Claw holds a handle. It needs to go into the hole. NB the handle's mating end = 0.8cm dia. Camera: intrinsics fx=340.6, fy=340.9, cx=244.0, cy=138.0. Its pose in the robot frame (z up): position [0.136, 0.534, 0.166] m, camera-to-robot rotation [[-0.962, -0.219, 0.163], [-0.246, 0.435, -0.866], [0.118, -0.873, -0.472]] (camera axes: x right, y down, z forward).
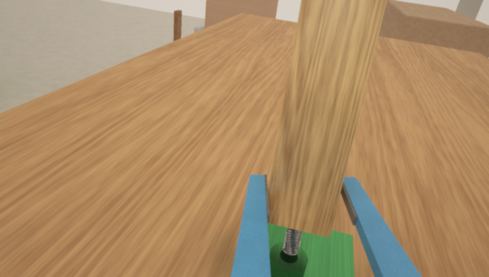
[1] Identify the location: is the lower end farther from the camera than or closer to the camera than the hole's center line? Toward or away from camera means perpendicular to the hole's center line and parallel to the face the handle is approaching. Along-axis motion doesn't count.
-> Farther
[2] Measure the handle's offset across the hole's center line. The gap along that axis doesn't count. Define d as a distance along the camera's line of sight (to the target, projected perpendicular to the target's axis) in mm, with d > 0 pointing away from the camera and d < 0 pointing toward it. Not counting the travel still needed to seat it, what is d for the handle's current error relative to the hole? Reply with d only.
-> 3
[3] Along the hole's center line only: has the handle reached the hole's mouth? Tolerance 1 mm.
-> Yes
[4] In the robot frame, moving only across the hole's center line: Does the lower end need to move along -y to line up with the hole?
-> No
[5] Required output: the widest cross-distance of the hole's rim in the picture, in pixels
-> 19 px
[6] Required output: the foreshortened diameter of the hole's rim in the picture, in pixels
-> 13 px
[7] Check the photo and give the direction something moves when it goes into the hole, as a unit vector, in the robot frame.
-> [0.00, 0.00, -1.00]
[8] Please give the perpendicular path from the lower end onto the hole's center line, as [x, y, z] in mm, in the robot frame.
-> [0.2, 2.8, 0.0]
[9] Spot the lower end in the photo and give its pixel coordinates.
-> (290, 250)
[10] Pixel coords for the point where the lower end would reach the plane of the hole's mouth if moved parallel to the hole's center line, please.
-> (290, 252)
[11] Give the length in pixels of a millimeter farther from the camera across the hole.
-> 1.5
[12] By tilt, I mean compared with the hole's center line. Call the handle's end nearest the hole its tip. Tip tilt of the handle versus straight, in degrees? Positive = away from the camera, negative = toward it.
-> -11°
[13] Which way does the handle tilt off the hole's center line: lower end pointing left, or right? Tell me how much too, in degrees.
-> Right, 2°
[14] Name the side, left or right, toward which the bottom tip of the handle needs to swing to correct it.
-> left
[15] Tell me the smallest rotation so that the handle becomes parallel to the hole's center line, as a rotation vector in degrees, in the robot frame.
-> [-11, -2, 0]
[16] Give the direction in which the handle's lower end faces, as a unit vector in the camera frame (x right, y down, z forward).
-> [-0.14, 0.95, 0.29]
